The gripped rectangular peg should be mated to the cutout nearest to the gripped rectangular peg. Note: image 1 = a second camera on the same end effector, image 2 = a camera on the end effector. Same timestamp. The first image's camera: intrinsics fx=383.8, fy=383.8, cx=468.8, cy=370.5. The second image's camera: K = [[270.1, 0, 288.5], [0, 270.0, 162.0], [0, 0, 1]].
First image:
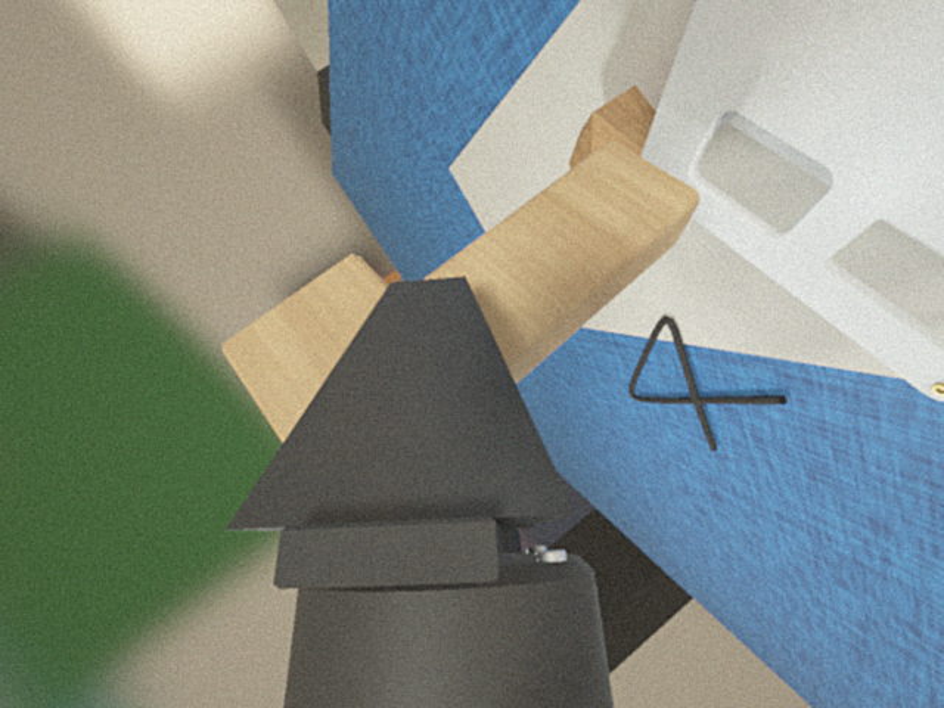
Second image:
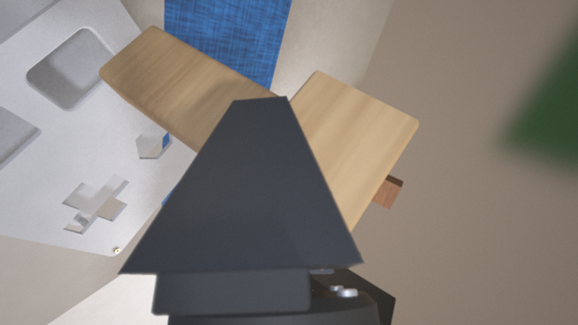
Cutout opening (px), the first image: (750, 176)
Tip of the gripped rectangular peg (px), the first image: (639, 196)
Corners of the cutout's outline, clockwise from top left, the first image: (722, 106), (837, 177), (776, 240), (687, 176)
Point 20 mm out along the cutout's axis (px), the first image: (702, 213)
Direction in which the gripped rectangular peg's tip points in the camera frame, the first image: [0.75, -0.63, 0.20]
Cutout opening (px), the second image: (78, 70)
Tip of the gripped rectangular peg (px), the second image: (141, 65)
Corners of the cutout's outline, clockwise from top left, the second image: (21, 77), (87, 24), (123, 65), (70, 113)
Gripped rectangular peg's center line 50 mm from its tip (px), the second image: (219, 115)
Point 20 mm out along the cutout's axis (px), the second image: (104, 84)
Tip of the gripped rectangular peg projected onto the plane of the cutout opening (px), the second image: (104, 47)
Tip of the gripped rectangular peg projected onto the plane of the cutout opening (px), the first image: (706, 148)
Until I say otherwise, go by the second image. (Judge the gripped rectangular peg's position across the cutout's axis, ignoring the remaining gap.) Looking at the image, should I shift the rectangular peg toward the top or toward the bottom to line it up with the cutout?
Shift it toward the bottom of the image.
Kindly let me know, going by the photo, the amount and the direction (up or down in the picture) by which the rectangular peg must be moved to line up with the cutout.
Down, 15.6 mm
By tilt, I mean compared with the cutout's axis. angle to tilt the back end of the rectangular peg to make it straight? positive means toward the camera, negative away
+1.6°
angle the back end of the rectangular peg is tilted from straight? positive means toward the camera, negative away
-1.6°
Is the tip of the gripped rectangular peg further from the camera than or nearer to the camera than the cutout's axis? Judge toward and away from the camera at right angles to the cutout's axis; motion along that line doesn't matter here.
Further
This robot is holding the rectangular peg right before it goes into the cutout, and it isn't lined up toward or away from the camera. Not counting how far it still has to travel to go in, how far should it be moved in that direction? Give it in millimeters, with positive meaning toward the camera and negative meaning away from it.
+5.5 mm
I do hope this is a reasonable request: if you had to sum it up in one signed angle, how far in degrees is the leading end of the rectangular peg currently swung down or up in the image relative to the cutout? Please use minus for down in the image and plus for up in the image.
+5.6°
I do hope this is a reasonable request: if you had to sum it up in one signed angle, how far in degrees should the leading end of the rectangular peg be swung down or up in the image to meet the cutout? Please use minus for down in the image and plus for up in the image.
-5.6°
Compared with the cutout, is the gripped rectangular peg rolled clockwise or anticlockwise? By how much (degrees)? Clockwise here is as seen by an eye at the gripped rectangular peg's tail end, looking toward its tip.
Anticlockwise, 1.7 degrees
